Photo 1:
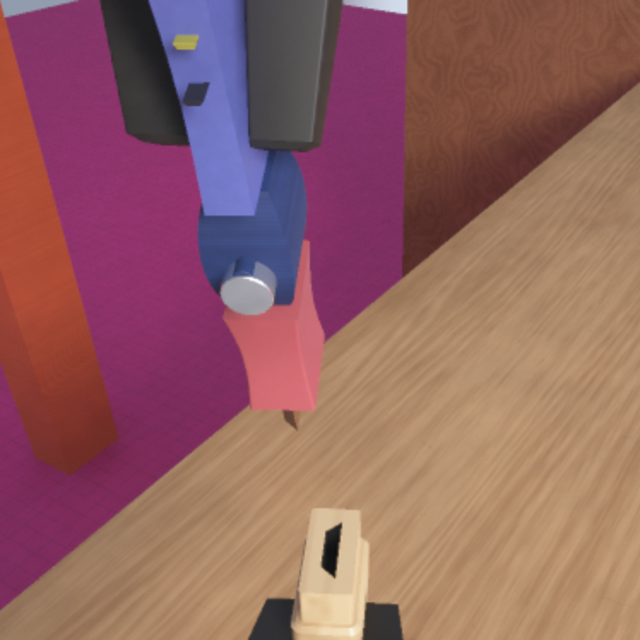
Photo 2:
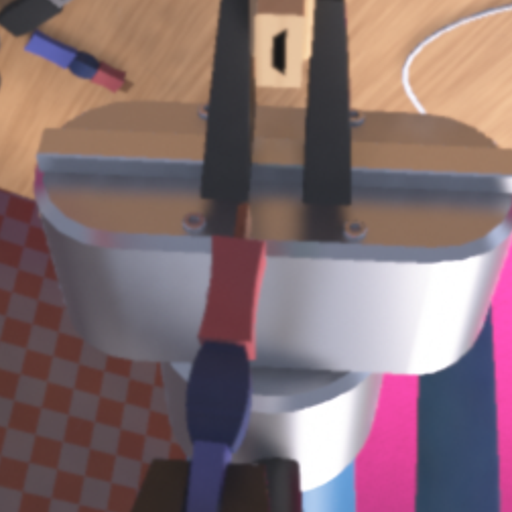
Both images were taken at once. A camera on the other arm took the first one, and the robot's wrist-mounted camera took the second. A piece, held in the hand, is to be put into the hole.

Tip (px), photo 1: (295, 400)
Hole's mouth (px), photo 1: (331, 549)
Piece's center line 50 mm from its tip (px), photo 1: (209, 19)
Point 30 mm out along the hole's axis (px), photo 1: (327, 399)
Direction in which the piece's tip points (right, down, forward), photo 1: [0.03, 0.61, 0.79]
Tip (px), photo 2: (244, 213)
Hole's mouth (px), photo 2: (279, 52)
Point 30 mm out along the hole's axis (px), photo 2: (270, 194)
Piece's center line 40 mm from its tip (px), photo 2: (210, 475)
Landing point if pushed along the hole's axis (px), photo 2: (256, 63)
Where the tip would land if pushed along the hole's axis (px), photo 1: (304, 561)
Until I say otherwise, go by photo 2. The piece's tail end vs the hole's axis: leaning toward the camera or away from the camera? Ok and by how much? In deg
Away, 14°
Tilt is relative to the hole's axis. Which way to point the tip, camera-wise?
Away from the camera.
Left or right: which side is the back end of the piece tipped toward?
Left
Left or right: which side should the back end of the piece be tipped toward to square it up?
Right
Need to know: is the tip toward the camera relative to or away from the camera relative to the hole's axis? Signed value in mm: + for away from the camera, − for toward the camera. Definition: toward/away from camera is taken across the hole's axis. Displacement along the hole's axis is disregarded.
3
